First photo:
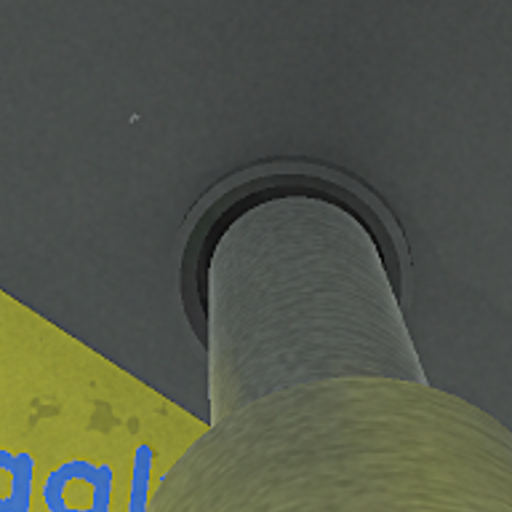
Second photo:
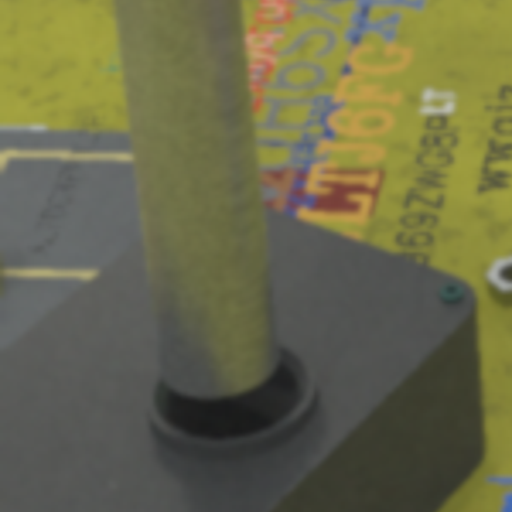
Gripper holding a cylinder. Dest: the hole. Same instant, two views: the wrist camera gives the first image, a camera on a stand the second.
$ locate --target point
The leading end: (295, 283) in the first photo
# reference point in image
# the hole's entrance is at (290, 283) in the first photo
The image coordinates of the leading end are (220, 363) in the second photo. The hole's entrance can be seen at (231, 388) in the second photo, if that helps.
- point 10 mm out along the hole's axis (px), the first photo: (286, 307)
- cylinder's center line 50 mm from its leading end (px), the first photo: (325, 437)
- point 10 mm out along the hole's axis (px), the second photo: (226, 343)
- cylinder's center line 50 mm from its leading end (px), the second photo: (190, 109)
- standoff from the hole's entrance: 5 mm
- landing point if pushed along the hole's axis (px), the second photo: (223, 386)
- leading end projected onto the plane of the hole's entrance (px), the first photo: (297, 271)
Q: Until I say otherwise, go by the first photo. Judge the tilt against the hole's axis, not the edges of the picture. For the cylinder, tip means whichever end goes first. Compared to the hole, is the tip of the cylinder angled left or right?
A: Left.
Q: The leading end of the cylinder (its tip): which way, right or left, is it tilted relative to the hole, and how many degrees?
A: Left, 5°
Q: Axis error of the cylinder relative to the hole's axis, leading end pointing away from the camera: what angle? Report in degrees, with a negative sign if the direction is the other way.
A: 1
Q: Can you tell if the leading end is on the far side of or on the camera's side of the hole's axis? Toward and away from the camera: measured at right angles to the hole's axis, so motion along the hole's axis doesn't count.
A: camera's side
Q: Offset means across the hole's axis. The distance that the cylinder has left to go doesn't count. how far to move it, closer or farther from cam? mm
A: farther, 2 mm
